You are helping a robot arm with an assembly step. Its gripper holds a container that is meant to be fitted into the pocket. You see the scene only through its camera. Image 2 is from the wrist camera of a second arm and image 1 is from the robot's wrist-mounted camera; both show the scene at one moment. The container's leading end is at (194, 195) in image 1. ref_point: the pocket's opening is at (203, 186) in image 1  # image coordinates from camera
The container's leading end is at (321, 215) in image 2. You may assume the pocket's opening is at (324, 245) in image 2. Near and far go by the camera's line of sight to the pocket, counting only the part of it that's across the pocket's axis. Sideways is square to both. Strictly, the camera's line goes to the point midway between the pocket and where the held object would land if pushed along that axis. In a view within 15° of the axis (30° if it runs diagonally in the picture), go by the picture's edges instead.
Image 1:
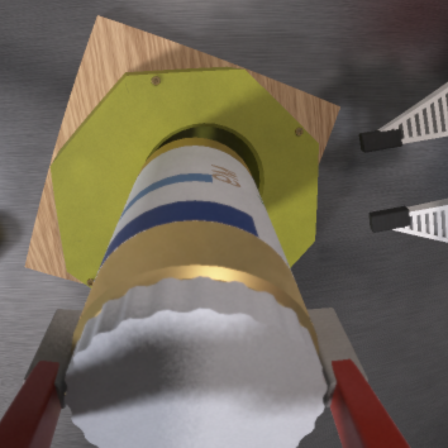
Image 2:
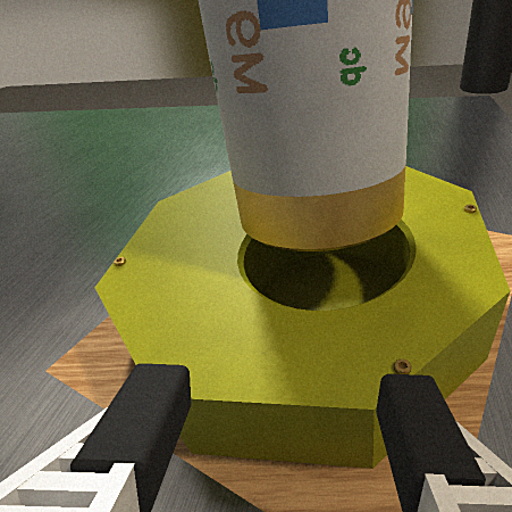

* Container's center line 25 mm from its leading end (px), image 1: (194, 213)
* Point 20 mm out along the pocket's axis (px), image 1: (211, 198)
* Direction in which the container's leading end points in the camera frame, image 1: [-0.02, -0.23, 0.97]
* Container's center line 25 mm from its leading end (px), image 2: (316, 150)
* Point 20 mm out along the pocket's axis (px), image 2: (320, 201)
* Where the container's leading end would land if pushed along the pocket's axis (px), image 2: (323, 235)
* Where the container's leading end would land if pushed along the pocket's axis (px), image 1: (191, 189)
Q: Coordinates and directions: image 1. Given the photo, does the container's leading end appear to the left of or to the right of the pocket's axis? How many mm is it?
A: 6.3 mm left
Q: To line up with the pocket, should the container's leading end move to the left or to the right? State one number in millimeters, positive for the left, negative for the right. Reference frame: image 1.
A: -6.3
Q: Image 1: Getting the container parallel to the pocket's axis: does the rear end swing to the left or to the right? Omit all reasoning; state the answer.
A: Right
